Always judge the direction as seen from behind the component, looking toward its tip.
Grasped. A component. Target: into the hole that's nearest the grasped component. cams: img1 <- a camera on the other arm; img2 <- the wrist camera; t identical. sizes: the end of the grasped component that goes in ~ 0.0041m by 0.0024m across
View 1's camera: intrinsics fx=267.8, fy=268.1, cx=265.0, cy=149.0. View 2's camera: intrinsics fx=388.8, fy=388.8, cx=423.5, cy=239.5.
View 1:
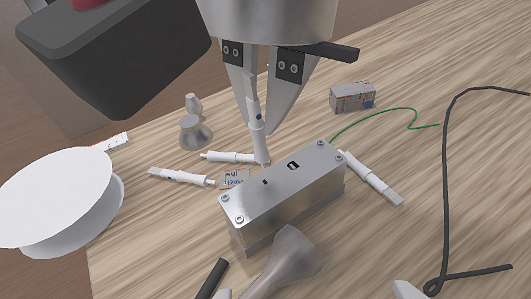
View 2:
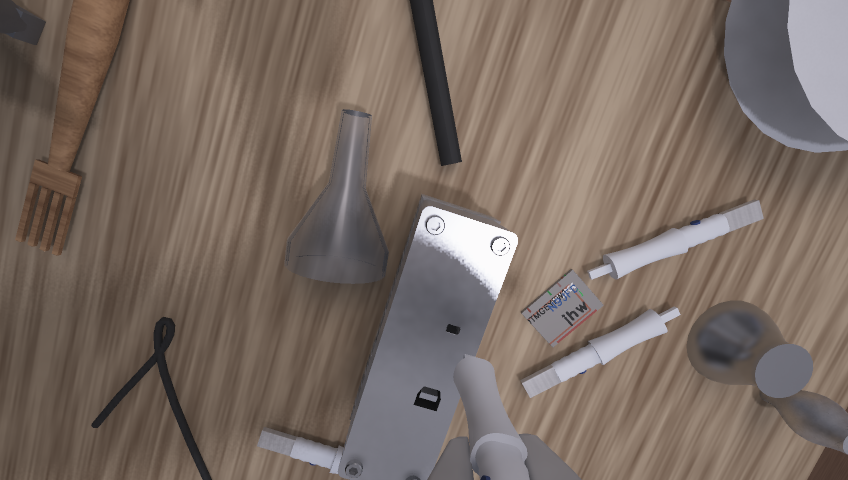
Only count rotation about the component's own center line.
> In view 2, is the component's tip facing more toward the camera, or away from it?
away

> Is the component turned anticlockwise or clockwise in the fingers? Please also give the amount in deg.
19° clockwise

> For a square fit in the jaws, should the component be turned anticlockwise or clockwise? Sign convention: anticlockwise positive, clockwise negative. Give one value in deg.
19
